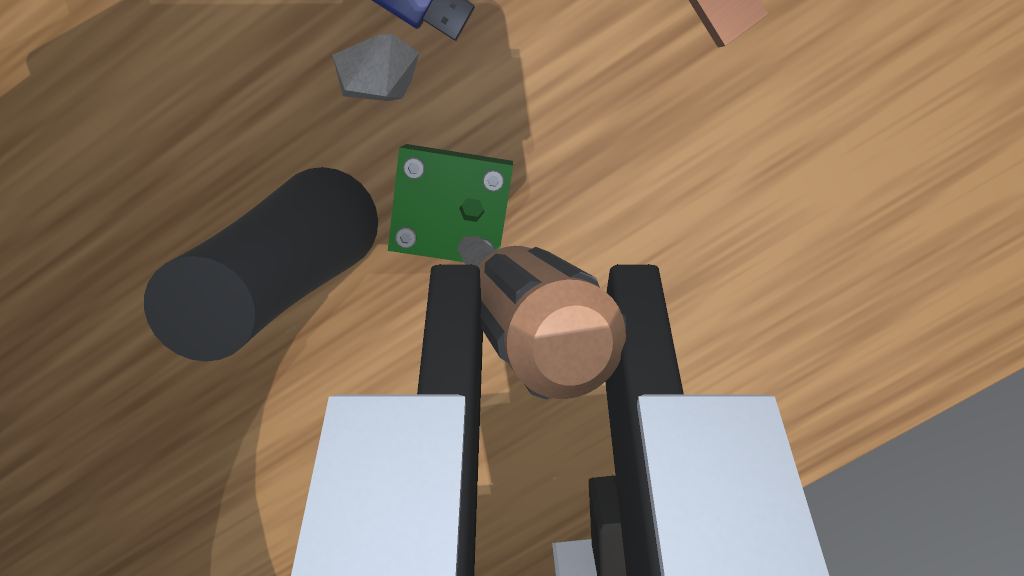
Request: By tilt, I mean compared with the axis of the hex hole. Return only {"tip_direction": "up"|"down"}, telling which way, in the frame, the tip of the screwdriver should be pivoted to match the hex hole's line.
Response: {"tip_direction": "up"}
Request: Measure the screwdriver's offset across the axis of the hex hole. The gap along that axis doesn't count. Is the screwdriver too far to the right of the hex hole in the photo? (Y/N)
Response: Y
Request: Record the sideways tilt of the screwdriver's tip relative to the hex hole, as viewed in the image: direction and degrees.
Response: Left, 10.8°
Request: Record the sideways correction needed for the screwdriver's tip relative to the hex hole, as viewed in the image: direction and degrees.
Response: Right, 10.8°
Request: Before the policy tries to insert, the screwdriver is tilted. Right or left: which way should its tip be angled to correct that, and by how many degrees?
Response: Right, 10.8 degrees
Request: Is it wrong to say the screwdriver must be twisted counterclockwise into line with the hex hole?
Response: Yes
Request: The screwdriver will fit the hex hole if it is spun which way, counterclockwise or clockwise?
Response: clockwise
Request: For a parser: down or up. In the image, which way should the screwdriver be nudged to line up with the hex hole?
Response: up
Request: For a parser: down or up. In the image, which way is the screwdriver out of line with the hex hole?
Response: down
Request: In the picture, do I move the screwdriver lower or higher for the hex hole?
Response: Move it higher in the picture.
